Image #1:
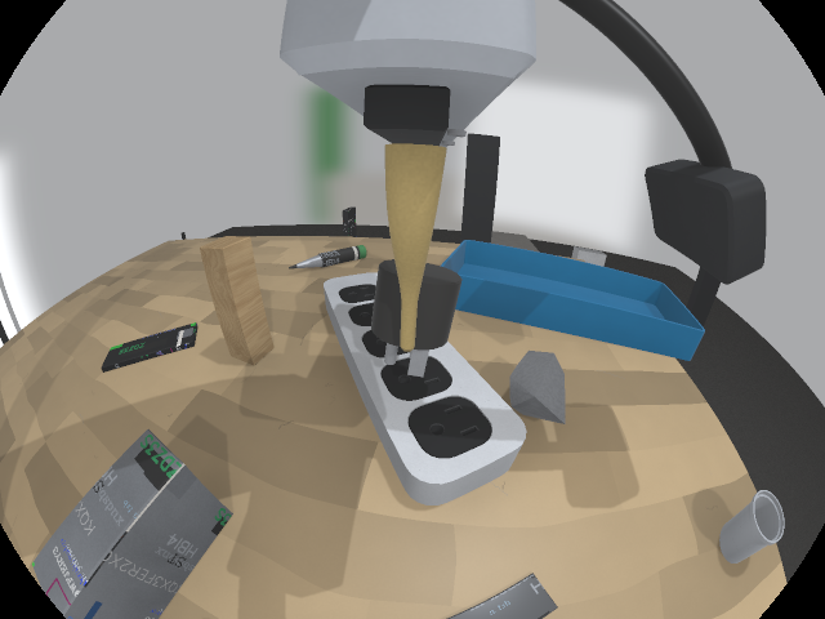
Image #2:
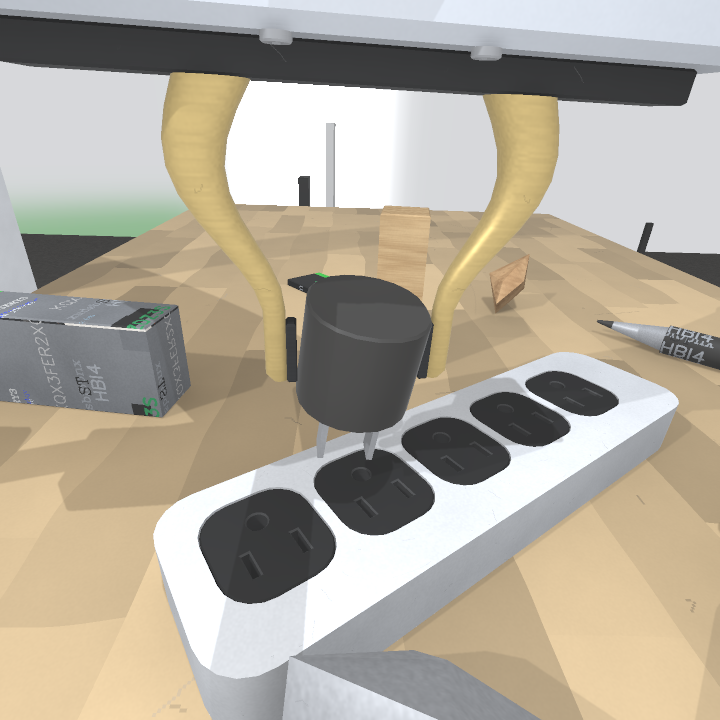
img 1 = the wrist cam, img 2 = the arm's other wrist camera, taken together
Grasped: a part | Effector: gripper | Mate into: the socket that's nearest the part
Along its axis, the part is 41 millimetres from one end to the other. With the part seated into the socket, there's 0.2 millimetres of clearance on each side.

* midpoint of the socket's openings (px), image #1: (416, 375)
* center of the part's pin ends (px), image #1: (403, 364)
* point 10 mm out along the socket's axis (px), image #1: (416, 359)
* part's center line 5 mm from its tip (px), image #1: (405, 354)
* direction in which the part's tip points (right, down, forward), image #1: [-0.16, 0.91, 0.37]
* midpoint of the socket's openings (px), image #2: (373, 486)
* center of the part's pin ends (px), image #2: (341, 437)
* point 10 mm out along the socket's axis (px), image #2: (375, 457)
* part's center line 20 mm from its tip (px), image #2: (353, 378)
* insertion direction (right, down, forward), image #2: [-0.04, 0.89, 0.46]
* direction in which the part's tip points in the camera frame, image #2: [-0.17, 0.82, 0.55]
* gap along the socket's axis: 13.4 mm
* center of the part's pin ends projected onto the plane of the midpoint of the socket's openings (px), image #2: (341, 475)
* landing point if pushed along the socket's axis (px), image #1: (403, 387)

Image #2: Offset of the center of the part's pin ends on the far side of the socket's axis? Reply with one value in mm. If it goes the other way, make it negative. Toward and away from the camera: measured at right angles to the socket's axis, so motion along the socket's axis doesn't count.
3.9

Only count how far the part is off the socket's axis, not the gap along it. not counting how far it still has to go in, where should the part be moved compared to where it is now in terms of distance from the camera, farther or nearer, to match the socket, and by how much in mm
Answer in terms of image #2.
nearer, 3.9 mm

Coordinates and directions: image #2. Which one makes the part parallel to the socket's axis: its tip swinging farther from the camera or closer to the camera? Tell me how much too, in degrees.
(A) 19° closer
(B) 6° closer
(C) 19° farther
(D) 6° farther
B

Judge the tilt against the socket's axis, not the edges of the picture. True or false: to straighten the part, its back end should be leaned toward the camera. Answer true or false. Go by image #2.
false

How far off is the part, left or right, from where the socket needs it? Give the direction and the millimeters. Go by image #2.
9.3 mm left

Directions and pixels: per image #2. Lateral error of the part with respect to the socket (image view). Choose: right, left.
Left

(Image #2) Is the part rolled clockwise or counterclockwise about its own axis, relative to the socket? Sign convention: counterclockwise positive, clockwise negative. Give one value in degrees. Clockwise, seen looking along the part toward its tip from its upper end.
-28

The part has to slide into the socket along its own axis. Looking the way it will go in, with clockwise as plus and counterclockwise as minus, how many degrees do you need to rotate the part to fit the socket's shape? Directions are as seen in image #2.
-28°

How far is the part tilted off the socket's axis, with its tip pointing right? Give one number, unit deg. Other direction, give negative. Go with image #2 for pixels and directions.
-8

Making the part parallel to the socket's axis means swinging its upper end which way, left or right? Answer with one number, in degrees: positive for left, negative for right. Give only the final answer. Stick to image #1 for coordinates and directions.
8

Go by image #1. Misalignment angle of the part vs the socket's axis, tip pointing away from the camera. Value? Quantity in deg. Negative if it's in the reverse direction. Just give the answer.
-7
